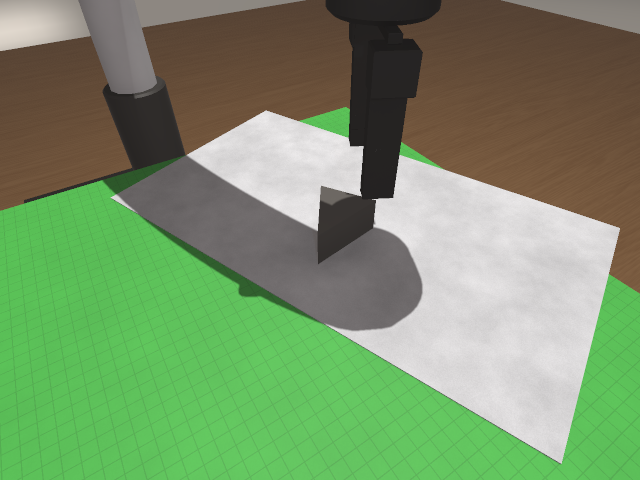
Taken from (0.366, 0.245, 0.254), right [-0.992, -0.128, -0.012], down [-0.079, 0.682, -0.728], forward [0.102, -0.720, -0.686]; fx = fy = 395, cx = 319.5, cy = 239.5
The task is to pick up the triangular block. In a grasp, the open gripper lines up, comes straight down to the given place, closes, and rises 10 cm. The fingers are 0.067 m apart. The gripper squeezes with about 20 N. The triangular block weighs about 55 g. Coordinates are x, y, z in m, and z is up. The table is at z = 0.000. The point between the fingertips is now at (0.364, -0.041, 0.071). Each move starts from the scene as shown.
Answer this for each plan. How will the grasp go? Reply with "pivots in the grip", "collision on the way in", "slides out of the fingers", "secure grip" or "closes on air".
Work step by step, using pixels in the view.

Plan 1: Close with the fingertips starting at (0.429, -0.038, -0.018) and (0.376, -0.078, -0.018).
Open fingertips: (296, 239) and (353, 218)
Their height above the table: -0.018 m
Way in: a finger hits the table at (301, 233).
Answer: collision on the way in

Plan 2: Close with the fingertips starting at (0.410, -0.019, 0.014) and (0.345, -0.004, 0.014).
Open fingertips: (312, 229) and (384, 246)
Their height above the table: 0.014 m
Way in: clear.
The fingers overlap it by 0.019 m from their tips.
Width at the pads: 0.029 m
Once gripped, the pads press on it about 25° from head-on.
Weight: about 55 g
Center of mass: (338, 220), 0.016 m horizontally from the middle of where it's gripped
The pads can hold that.
Answer: secure grip

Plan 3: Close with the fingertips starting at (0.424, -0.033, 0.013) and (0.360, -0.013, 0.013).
Open fingertips: (299, 219) and (367, 239)
Their height above the table: 0.013 m
Way in: clear.
The fingers overlap it by 0.021 m from their tips.
Width at the pads: 0.038 m
Once gripped, the pads press on it about 25° from head-on.
Weight: about 55 g
Center of mass: (338, 220), 0.009 m horizontally from the middle of where it's gripped
The pads can hold that.
Answer: secure grip

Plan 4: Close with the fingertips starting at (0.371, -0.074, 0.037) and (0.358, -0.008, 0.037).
Open fingertips: (360, 177) and (371, 223)
Their height above the table: 0.037 m
Way in: clear.
Between the pads: nothing. They close 0.003 m short of it.
Answer: closes on air

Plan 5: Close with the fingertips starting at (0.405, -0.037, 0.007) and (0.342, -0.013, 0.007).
Open fingertips: (320, 223) and (386, 245)
Their height above the table: 0.007 m
Way in: a finger hits the triangular block at (325, 194).
Answer: collision on the way in
